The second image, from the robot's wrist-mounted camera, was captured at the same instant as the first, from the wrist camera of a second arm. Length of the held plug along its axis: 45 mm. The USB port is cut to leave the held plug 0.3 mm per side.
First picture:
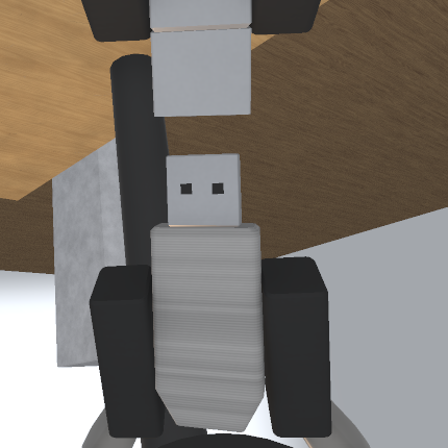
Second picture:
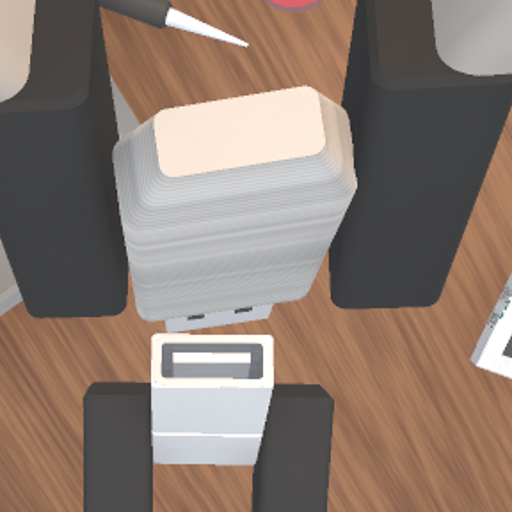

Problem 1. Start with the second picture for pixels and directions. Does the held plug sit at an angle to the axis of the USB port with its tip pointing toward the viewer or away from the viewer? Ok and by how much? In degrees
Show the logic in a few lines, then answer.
Tip at (215, 307)
30 mm back along its center line: (227, 212)
If it were straight, that would be at (232, 114)
The difference has a component of 86.5 px toward the viewer
At about 9.27 px/mm, that's 86.5 / 9.27 = 9.3 mm
Its back end leans asin(9.3 / 30) = 18° that way, so its tip points away from the viewer
So: away, 18°
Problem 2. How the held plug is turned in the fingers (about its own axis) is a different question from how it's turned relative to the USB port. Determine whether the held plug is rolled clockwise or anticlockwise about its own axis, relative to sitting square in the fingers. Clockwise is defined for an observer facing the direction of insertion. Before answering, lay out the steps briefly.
Across its tip, its midline runs from (164, 315) to (266, 299)
Square in the fingers, that would run from (163, 308) to (266, 306)
So it's rolled about 8° anticlockwise
So: anticlockwise
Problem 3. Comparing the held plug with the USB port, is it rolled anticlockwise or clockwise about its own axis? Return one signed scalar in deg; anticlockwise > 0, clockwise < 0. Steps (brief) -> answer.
Across its tip, its midline runs from (164, 315) to (266, 299)
Matched to the USB port, that would run from (163, 307) to (266, 307)
So it's rolled about 9° anticlockwise
So: 9
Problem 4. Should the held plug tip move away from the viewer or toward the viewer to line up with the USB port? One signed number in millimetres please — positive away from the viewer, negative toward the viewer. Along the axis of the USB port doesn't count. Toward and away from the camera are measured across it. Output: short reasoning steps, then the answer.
The second picture: tip at (215, 307), USB port at (212, 360)
The first picture: tip at (202, 154), USB port at (201, 110)
Let g be the gap along the axis, d the offset away from the second picture's camera, and s the offset to the right in the second picture
s ≈ -0.2 mm
In the second picture it looks 6.2 mm out along the axis: 0.51 g + 0.86 d = 6.2
In the first picture it looks 7.6 mm out along the axis: 0.97 g - 0.22 d + 0.02 s = 7.6
Solving: g = 8.4 mm, d = 2.3 mm
So: -2.3
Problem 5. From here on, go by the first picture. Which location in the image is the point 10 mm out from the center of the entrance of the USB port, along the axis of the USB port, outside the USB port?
(202, 168)
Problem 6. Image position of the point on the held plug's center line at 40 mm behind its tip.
(210, 391)
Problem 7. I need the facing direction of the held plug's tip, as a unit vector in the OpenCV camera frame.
[-0.03, -1.00, 0.02]
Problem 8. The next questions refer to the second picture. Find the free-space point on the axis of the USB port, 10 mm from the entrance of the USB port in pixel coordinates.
(216, 316)
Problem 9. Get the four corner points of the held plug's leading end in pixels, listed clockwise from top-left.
(161, 296), (263, 281), (269, 318), (166, 333)
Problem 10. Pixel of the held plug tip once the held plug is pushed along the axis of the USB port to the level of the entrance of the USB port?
(211, 344)
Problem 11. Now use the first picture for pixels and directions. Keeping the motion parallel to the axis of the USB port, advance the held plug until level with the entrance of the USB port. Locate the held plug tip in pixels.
(202, 107)
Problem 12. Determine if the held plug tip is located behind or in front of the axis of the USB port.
behind
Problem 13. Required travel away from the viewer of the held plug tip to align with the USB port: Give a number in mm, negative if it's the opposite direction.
-2.3
